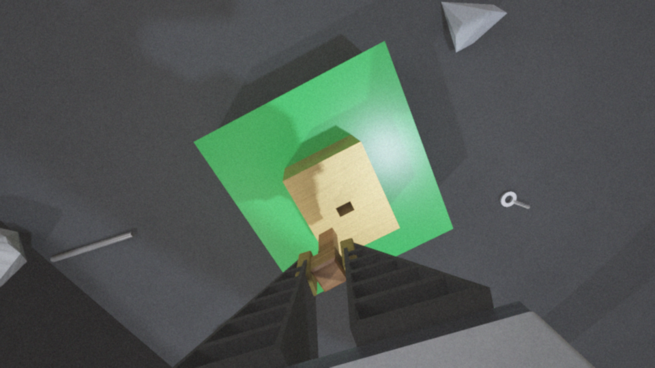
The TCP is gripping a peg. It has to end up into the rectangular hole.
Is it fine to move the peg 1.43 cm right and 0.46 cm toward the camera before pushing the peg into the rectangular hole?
Not yet. Swing the peg's back end 4° right and 5° away from the camera, pivoting on its tip. Twist it 4° clockwise, as seen from its back end. Then make that move, and slide it straight in.
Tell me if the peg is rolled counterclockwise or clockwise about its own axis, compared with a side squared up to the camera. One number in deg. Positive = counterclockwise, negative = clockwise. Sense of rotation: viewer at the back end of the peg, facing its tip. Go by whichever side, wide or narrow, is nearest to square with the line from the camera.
+28
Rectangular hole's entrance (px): (345,209)
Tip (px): (327,234)
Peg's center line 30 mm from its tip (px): (329,263)
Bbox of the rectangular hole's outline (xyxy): [335, 200, 354, 217]
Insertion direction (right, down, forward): [-0.11, -0.32, 0.94]
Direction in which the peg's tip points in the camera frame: [-0.02, -0.26, 0.96]
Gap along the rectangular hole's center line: 1.57 cm
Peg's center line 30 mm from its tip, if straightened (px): (335,266)
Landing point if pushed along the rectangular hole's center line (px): (325,222)
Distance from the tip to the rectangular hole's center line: 1.50 cm
